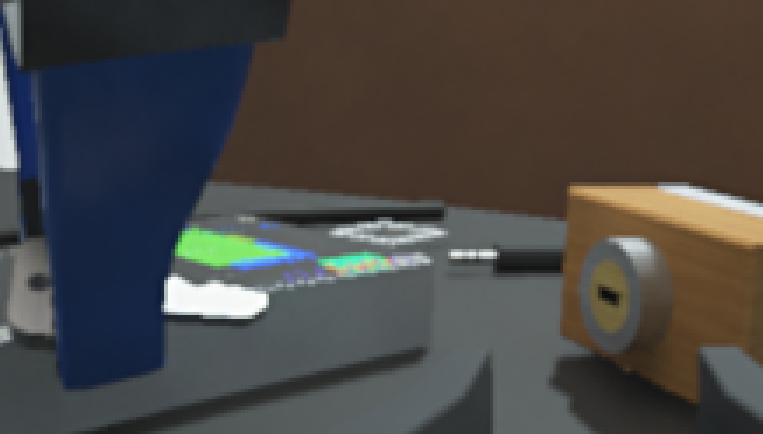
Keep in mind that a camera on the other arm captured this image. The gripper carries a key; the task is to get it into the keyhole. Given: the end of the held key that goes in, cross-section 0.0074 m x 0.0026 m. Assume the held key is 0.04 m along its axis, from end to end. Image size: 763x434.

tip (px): (264, 305)
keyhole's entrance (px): (609, 295)
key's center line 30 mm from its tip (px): (73, 293)
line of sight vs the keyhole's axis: 58°

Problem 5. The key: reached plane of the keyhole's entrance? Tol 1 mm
no
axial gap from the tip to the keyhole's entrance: 66 mm
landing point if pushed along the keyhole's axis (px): (619, 280)

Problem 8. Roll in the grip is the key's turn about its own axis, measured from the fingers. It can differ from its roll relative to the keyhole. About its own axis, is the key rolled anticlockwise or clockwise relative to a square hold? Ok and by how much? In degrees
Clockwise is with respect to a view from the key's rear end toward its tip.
Can't tell exactly from this view: probably between 25° clockwise and 10° anticlockwise. A closer look or another angle would help.

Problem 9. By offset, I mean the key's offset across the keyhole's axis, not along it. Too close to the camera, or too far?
Too close.

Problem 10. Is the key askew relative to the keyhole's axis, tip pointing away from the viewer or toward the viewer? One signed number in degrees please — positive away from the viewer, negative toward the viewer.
-4

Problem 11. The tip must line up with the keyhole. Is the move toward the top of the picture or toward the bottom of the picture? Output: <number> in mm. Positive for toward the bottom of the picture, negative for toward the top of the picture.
3

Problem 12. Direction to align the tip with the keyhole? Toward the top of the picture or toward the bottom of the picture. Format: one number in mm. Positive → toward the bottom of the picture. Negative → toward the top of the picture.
3

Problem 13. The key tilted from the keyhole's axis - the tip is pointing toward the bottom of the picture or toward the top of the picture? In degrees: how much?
down, 9°

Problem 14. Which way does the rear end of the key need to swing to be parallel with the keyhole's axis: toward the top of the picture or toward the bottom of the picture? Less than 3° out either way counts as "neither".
down

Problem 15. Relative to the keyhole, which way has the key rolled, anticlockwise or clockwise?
clockwise
